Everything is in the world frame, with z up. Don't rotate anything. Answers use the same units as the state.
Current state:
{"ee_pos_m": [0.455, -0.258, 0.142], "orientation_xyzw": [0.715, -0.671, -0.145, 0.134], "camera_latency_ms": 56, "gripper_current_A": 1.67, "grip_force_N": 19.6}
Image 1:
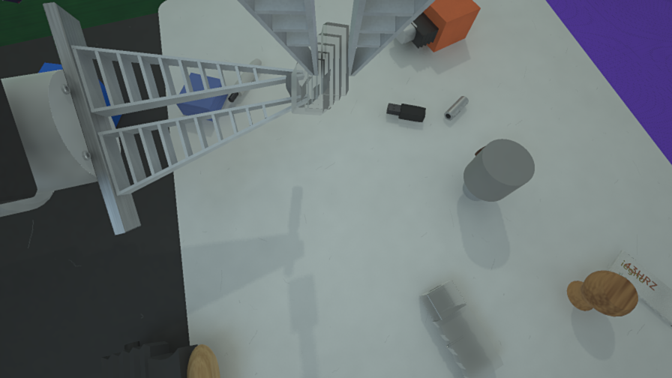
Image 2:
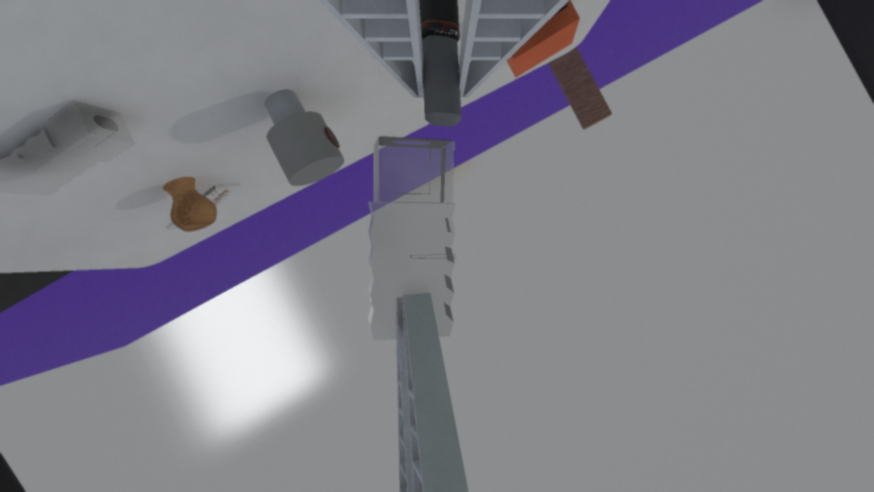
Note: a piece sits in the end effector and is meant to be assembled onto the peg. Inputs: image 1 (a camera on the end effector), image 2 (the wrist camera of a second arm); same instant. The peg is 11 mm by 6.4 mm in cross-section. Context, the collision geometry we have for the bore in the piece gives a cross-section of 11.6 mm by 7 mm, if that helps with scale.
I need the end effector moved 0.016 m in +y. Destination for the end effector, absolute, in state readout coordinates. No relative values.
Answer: [0.455, -0.242, 0.142]
